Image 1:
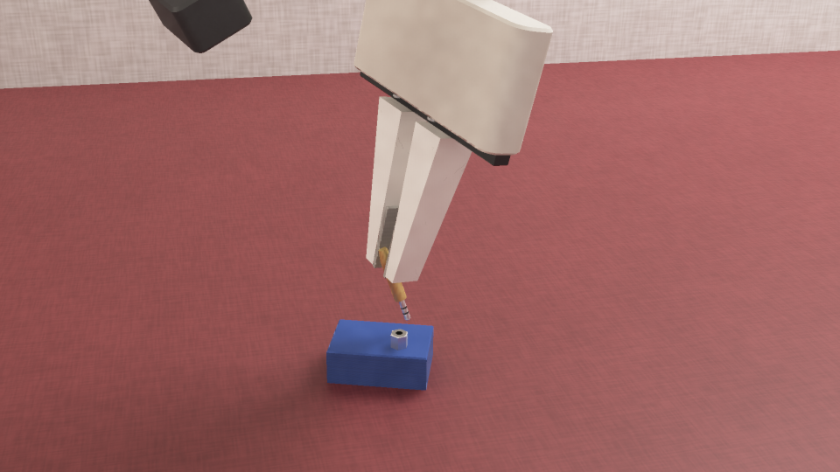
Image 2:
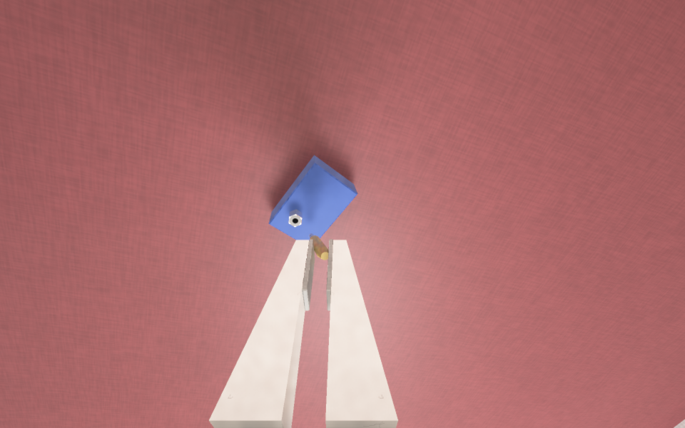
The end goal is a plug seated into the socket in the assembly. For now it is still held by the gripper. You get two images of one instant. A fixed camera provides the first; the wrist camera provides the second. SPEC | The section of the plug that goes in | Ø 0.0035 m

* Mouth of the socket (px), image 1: (399, 333)
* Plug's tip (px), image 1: (408, 319)
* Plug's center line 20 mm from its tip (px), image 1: (397, 289)
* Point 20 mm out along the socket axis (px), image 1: (399, 301)
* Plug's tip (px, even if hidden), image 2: (311, 235)
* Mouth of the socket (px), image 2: (295, 220)
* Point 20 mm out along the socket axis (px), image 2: (294, 235)
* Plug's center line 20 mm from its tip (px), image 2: (316, 243)
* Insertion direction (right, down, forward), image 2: [-0.11, -0.44, 0.89]
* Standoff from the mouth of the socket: 0.5 mm
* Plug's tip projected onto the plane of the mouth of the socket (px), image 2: (311, 235)
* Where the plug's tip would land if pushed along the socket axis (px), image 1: (408, 320)

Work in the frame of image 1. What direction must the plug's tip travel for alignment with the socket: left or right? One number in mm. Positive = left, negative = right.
+4.9

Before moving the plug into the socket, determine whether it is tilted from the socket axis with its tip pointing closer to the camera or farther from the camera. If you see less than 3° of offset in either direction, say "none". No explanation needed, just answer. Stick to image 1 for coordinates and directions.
none

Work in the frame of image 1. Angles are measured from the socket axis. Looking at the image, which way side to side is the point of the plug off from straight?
Right

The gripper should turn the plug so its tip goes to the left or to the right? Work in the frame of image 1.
So the tip goes to the left.

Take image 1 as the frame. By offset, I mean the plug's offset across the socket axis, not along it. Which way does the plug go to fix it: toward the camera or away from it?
Toward the camera, 15.0 mm.

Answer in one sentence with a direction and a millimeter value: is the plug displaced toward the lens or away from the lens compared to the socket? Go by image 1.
It is displaced 15.0 mm away from the lens.

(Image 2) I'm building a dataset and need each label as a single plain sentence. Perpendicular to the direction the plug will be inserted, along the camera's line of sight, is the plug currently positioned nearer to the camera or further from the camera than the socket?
It is positioned further from the camera.

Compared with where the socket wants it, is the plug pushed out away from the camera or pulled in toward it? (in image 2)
Pushed out
